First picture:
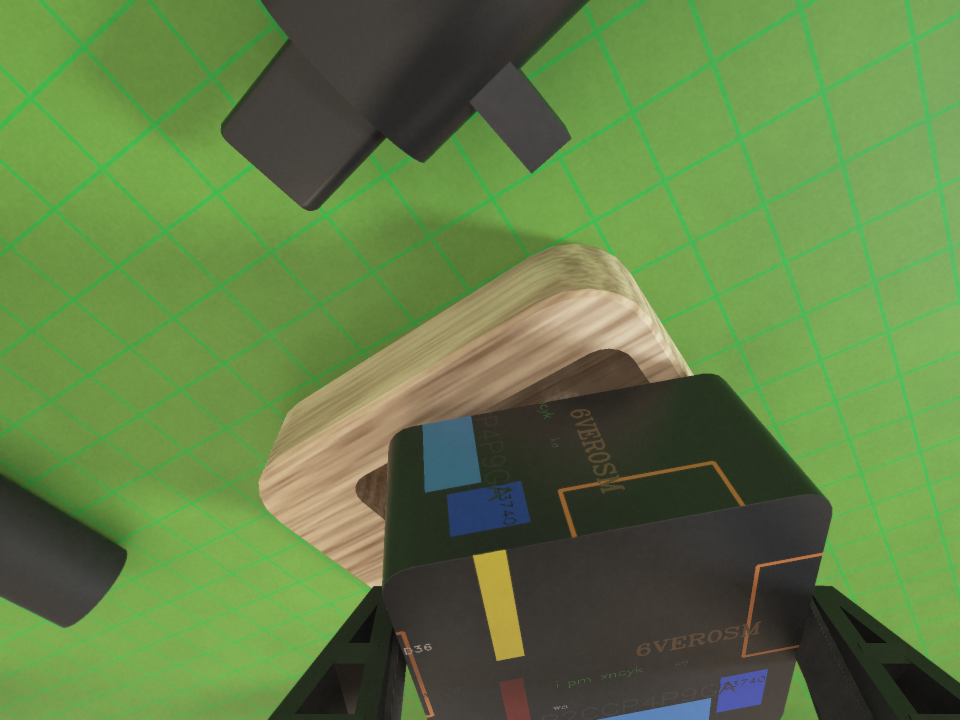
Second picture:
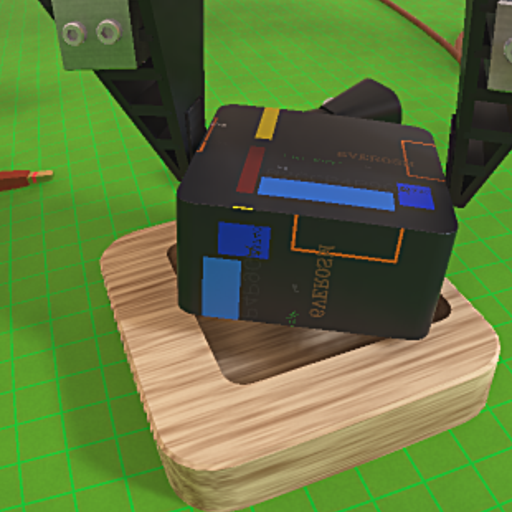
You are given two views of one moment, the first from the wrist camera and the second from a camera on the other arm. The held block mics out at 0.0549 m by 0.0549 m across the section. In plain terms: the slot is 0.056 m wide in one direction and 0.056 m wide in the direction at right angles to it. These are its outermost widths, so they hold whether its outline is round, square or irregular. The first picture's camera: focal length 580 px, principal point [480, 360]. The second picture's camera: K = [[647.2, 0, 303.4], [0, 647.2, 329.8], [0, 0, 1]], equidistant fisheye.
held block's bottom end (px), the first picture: [568, 522]
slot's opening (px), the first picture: [555, 510]
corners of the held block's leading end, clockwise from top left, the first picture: [382, 431], [730, 368], [708, 591], [444, 641]
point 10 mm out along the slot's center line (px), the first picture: [561, 556]
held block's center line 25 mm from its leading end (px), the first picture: [609, 654]
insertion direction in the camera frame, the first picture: [0.00, -0.58, 0.81]
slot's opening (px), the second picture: [300, 277]
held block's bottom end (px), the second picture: [309, 256]
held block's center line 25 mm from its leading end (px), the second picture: [321, 163]
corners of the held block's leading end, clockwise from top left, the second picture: [216, 192], [411, 215], [431, 343], [173, 312]
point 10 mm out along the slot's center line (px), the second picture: [300, 243]
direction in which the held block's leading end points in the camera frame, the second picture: [-0.10, 0.76, 0.64]
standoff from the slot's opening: 4.8 mm
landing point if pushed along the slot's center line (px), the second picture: [309, 271]
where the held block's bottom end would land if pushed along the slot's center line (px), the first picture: [565, 502]
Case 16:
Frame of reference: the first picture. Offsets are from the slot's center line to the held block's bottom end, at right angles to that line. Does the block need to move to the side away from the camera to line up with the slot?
Yes
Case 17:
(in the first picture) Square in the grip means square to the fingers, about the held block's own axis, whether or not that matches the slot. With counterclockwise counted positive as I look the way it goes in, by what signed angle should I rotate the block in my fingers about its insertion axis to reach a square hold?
-8°
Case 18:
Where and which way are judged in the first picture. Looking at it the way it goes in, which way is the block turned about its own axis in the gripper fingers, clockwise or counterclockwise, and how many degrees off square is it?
8° counterclockwise
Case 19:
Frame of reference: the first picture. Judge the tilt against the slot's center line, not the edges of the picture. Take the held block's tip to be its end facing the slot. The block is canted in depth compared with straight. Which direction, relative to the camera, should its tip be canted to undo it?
Toward the camera
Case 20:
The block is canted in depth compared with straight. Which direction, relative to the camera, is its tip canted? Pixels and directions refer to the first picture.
Away from the camera
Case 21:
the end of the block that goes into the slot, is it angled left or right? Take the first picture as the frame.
left
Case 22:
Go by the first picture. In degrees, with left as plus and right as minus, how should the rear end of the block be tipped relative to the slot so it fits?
+7°
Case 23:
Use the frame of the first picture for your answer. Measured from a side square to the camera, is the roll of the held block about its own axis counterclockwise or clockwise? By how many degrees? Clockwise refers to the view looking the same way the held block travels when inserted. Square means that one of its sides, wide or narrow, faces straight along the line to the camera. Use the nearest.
clockwise, 8 degrees
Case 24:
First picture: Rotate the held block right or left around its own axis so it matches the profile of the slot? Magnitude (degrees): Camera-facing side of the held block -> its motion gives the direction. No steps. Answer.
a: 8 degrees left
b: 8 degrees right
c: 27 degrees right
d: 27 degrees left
d
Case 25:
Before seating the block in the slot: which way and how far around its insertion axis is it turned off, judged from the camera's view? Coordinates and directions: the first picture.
clockwise 27°
